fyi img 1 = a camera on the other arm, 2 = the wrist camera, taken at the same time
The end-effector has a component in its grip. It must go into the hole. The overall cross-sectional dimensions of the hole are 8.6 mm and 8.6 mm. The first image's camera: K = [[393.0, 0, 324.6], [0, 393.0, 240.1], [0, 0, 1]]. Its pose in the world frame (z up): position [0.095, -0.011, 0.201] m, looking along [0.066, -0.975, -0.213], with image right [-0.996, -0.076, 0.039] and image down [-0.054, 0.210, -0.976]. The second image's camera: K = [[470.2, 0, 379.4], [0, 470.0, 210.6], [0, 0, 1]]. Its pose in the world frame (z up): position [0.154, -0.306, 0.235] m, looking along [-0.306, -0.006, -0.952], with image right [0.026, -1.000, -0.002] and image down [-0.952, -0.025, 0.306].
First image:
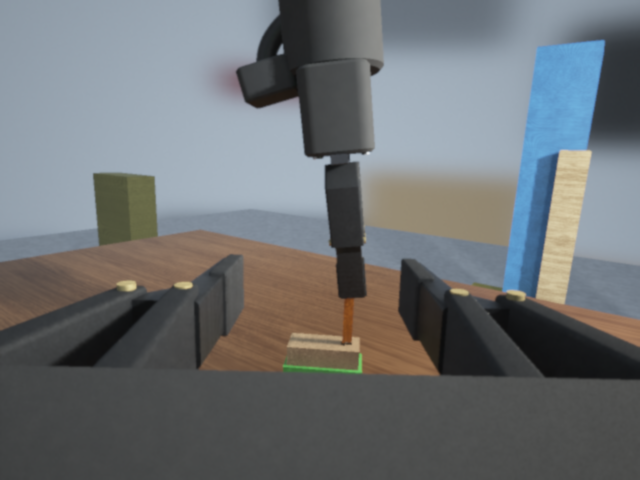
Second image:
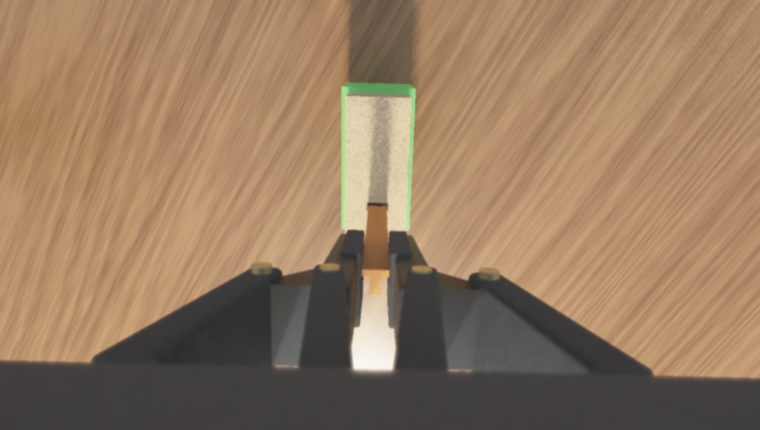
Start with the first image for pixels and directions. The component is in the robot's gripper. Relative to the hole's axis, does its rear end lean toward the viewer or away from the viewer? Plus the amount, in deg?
0°

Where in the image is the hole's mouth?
(346, 343)

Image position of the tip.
(346, 341)

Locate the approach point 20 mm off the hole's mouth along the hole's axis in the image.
(347, 320)

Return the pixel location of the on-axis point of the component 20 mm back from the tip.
(348, 318)

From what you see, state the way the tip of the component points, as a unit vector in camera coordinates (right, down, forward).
[-0.04, 0.98, 0.22]

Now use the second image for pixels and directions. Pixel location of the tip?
(377, 215)

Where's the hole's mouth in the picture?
(377, 213)

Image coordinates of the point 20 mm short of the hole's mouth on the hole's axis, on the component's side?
(377, 229)

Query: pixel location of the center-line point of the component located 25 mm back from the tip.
(376, 237)

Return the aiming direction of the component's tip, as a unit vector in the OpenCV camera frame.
[0.00, -0.31, 0.95]

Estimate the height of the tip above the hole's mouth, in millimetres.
1.9

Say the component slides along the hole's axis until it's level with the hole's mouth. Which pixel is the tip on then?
(377, 213)

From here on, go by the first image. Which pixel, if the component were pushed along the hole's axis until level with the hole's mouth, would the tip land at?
(346, 343)
